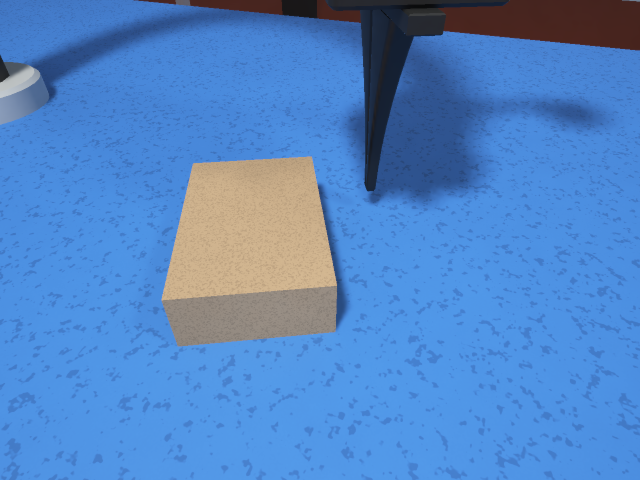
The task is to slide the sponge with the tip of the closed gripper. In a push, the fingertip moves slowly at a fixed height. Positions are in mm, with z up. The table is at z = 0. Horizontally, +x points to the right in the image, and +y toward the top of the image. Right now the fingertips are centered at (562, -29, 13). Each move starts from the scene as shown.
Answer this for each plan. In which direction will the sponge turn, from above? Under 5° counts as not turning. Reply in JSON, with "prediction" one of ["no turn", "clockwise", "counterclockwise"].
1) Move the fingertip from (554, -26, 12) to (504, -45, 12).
{"prediction": "counterclockwise"}
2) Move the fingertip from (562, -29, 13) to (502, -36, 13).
{"prediction": "counterclockwise"}
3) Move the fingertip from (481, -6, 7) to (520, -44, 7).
{"prediction": "clockwise"}
